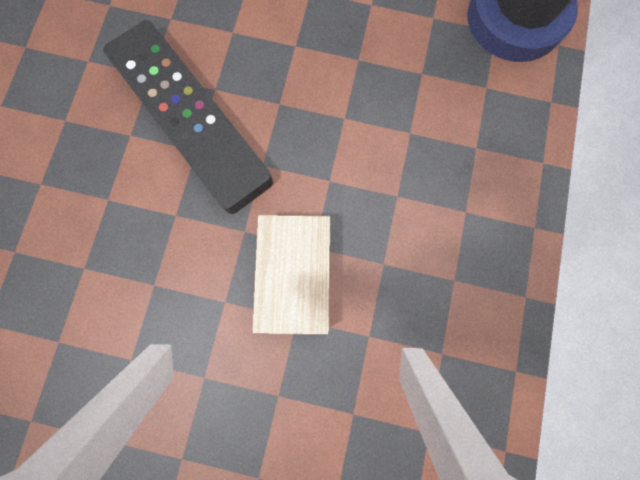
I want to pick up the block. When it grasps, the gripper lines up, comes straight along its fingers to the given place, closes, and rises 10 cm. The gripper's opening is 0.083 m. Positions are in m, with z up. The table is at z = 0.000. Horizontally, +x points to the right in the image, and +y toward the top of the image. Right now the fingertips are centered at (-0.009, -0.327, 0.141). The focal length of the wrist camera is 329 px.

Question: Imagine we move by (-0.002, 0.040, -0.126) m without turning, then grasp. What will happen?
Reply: It's held firmly, and lifts cleanly.
